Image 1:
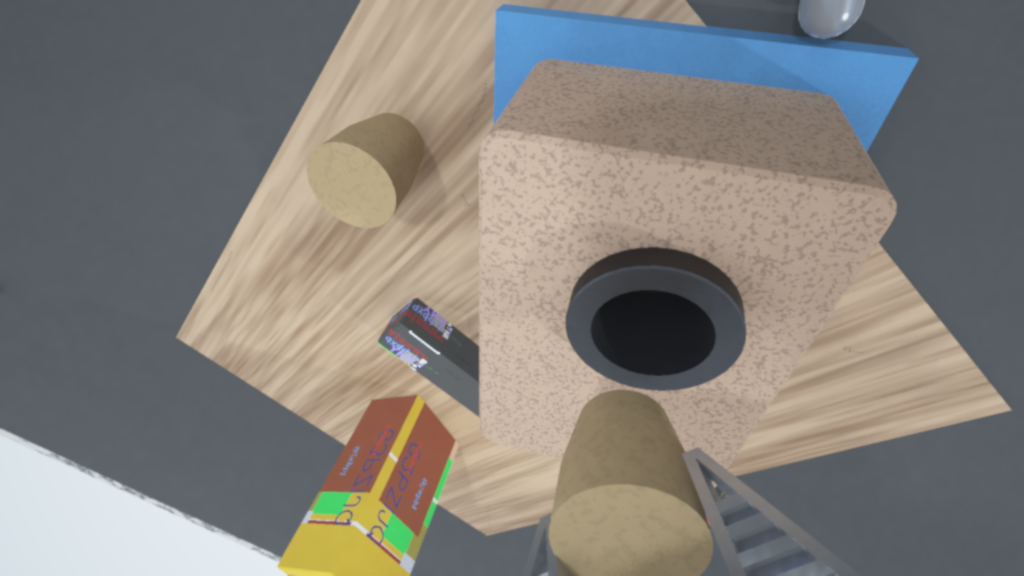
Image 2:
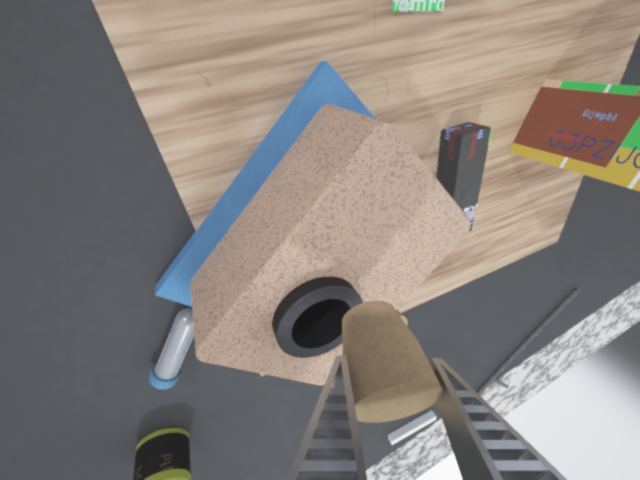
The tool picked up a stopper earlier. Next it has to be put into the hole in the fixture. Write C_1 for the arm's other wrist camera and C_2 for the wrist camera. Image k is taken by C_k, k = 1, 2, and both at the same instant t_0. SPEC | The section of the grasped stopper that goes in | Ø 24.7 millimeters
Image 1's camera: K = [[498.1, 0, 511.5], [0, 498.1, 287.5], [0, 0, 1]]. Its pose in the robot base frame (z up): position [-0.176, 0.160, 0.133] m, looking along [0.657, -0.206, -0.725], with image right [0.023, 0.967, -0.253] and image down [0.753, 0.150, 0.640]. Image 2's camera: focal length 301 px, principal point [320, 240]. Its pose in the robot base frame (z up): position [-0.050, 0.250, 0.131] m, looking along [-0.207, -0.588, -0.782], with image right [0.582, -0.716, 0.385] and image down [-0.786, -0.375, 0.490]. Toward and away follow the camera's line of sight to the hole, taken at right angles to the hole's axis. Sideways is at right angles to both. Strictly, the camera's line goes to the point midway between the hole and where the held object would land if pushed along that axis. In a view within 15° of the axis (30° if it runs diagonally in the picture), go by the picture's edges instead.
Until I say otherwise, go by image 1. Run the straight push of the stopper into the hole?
No. Swing the stopper's tail end 6.0° left and 14.9° farther from the camera, pivoting on its leading end. Move the stopper 4 mm right and 16 mm closer to the camera. Then slide it straight in.
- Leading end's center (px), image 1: [623, 425]
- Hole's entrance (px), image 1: [650, 335]
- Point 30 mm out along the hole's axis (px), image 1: [641, 463]
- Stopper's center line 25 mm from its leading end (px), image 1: [627, 525]
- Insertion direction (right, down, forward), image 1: [0.25, -0.64, 0.73]
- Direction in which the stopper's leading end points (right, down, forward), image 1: [0.17, -0.43, 0.89]
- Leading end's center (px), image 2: [368, 317]
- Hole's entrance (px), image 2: [322, 324]
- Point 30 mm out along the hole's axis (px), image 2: [360, 393]
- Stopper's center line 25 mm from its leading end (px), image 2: [392, 391]
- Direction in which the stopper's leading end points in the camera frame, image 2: [-0.16, -0.65, 0.75]
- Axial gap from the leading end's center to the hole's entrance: 12 mm
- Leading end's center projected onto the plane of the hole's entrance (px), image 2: [352, 295]
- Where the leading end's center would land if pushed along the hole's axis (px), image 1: [628, 381]
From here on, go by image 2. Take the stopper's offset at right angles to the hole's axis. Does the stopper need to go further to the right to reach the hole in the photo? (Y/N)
N
